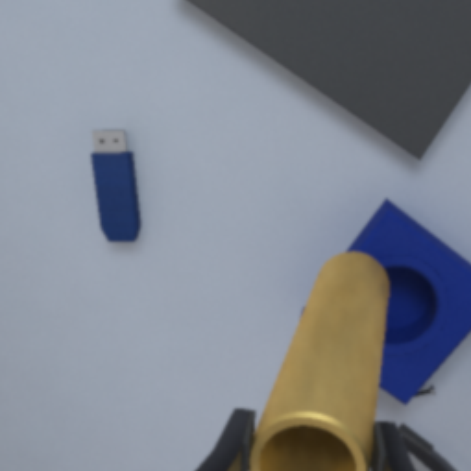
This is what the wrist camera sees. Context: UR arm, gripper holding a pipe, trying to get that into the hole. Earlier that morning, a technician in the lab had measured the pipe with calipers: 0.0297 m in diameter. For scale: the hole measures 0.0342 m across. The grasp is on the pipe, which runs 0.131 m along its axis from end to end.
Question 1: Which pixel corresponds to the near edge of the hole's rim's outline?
(394, 267)
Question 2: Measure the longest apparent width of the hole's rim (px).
82
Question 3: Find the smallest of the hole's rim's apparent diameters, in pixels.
77
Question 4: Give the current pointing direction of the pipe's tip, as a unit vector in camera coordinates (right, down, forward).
[0.13, -0.46, 0.88]
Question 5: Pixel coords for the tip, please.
(352, 287)
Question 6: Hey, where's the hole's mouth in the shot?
(396, 307)
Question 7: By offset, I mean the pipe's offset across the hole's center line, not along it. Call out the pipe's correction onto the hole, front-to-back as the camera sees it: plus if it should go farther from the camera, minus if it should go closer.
+13 mm
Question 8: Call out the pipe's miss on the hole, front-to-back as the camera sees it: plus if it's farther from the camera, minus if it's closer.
-13 mm
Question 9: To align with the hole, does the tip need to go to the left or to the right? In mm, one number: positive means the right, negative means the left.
18
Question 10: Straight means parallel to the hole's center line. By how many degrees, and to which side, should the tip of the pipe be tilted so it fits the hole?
4° to the left
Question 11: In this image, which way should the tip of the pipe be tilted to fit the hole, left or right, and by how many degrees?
Left, 4 degrees
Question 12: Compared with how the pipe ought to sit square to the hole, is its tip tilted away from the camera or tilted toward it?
Toward it
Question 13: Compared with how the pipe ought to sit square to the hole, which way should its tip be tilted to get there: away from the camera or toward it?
Away from the camera
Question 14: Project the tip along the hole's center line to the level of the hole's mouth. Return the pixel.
(352, 281)
